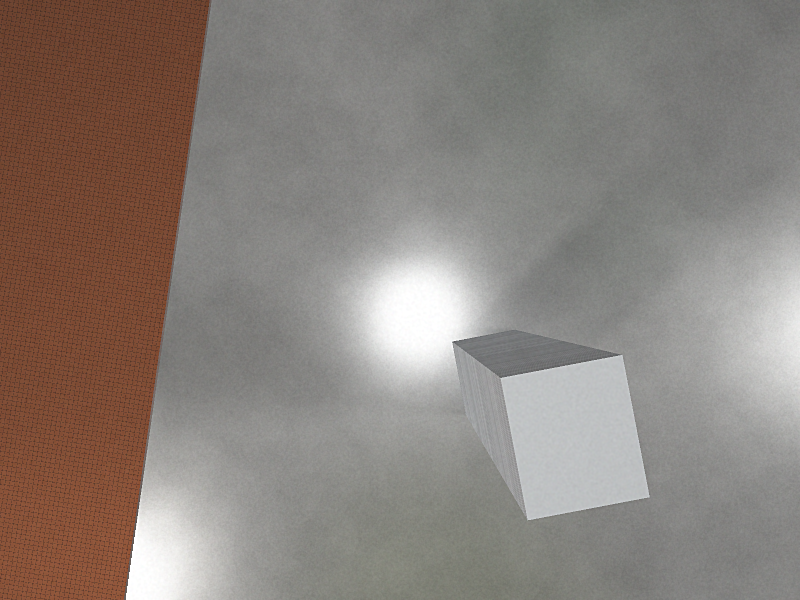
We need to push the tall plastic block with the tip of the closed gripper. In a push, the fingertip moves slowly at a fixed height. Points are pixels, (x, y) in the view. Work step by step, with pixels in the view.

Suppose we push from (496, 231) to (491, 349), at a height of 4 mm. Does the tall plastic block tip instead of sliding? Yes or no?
Center of mass: (519, 394)
The push is 4 mm up, and the edge of the base is 19 mm past the center of mass.
Tipping takes table friction over about 4.8, and most tables have less.
Answer: No
